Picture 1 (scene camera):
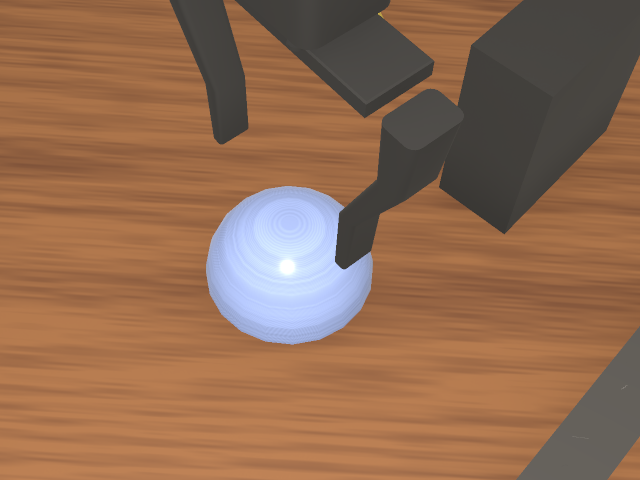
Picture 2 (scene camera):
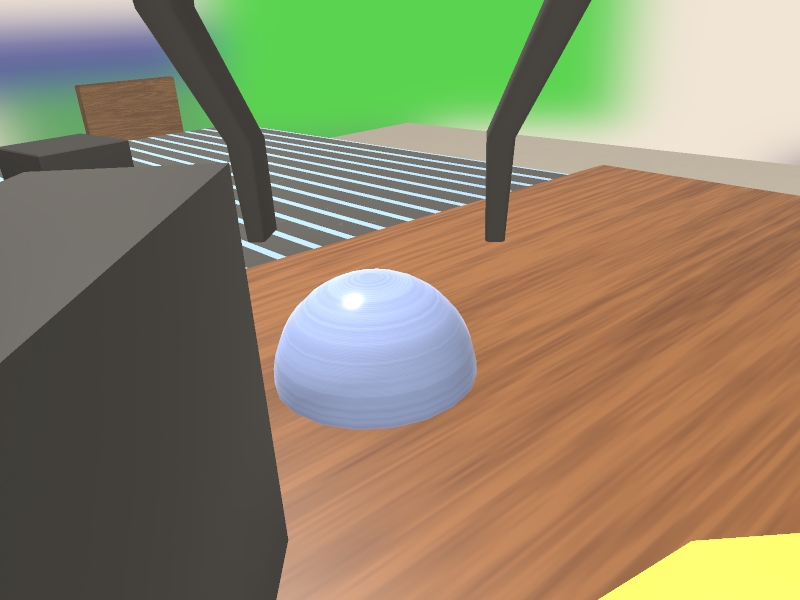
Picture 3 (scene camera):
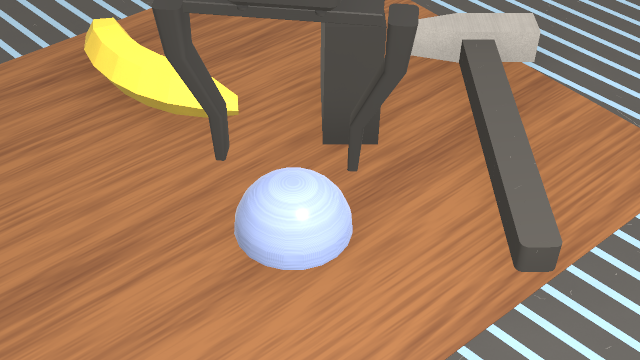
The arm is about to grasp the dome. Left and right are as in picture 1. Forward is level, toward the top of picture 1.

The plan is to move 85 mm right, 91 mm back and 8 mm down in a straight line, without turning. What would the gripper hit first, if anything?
Nothing
